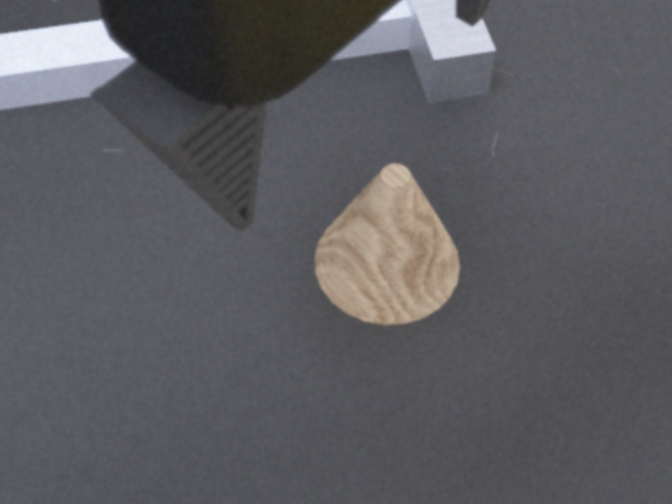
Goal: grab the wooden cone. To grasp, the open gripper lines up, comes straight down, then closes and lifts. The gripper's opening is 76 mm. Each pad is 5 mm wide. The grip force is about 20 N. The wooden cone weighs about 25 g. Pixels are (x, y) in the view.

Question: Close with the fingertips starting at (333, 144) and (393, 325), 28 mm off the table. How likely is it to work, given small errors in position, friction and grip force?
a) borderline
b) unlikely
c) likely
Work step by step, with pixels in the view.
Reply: Way in: clear.
The fingers overlap it by 12 mm from their tips.
They meet a corner or a slope.
That's too steep for friction to hold.
Answer: b
